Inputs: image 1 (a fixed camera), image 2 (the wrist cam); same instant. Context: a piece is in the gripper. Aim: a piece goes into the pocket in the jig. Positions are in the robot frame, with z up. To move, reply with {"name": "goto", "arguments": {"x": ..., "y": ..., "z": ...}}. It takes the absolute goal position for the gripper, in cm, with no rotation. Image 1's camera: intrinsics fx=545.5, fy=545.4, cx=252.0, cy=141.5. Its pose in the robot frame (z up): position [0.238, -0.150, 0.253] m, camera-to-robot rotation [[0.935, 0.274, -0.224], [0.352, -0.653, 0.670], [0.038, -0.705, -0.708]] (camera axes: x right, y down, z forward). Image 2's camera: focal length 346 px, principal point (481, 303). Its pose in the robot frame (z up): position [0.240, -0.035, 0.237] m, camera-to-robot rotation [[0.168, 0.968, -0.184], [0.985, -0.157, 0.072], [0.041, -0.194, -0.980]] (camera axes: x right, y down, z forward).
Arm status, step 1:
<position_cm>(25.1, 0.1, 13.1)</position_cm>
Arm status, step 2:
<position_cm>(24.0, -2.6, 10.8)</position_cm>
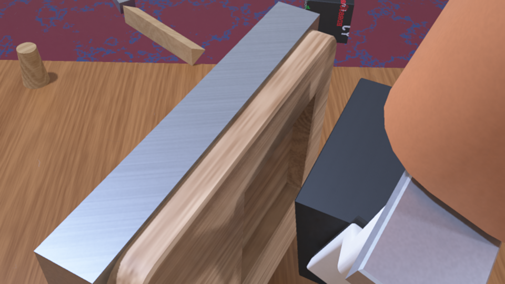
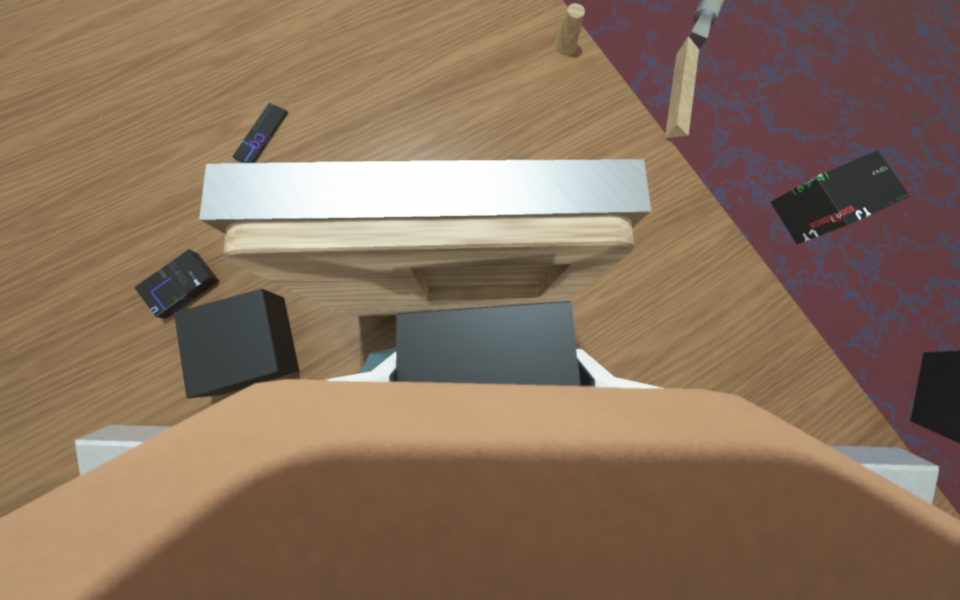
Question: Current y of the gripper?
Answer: -2.6
